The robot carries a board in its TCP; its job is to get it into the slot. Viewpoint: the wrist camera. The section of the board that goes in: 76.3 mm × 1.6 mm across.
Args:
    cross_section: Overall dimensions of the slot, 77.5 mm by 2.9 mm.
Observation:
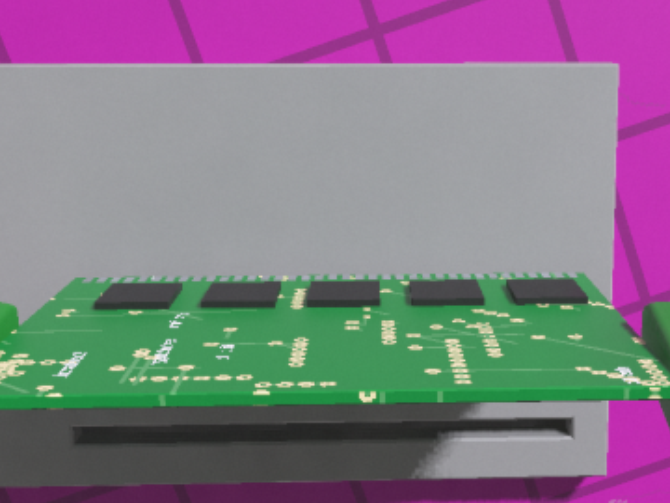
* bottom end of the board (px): (332, 279)
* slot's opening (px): (324, 432)
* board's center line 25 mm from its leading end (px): (327, 316)
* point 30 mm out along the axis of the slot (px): (317, 502)
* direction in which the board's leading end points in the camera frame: [-0.05, -0.22, 0.97]
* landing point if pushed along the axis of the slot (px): (332, 278)
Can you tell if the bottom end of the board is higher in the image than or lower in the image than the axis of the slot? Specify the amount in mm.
24 mm higher
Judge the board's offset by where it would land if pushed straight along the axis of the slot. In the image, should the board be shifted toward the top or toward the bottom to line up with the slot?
Toward the bottom
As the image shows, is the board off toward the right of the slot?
Yes
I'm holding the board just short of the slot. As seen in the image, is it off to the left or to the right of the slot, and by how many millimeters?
To the right, 2 mm
